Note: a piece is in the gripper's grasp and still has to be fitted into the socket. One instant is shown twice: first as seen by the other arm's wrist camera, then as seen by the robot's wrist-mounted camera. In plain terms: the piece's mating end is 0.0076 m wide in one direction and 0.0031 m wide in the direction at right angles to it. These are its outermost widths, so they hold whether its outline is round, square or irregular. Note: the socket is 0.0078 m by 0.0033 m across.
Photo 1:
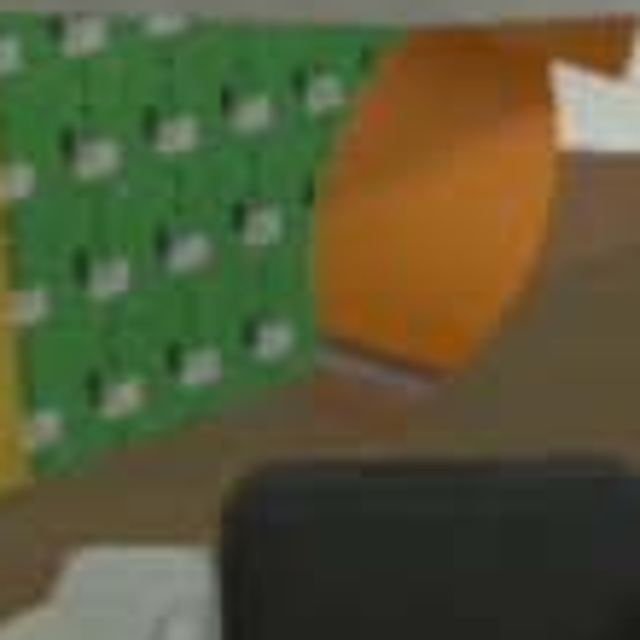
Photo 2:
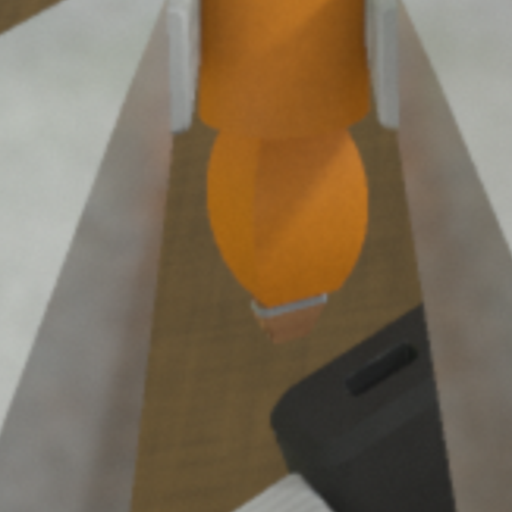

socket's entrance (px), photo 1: [428, 469]
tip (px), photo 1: [355, 432]
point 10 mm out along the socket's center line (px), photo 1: [425, 286]
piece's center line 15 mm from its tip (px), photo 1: [433, 188]
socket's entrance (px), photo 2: [381, 367]
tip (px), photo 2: [289, 335]
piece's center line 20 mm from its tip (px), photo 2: [285, 148]
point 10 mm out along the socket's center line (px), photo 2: [350, 282]
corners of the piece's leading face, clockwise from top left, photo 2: [267, 337], [303, 327], [310, 334], [275, 344]
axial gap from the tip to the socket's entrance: 0.08 cm
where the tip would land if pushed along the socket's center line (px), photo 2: [291, 342]
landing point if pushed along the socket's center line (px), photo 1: [355, 445]

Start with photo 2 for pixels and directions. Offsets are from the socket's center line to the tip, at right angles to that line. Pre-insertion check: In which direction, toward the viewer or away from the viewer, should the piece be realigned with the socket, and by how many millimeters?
Toward the viewer, 9.6 mm

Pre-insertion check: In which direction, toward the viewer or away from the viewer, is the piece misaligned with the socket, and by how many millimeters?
Away from the viewer, 9.6 mm

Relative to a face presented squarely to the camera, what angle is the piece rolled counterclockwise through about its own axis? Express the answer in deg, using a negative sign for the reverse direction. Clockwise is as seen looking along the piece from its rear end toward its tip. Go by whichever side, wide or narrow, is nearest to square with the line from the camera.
27

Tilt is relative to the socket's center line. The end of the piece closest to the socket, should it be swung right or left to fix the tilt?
It should be swung right.

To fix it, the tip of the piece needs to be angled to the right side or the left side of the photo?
It needs to be angled to the right side.

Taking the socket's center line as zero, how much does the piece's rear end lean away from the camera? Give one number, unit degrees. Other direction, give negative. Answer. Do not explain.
6

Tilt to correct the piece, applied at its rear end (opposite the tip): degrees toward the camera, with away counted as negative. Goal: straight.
6°

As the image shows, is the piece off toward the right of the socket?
No

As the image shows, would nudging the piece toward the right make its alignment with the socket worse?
No
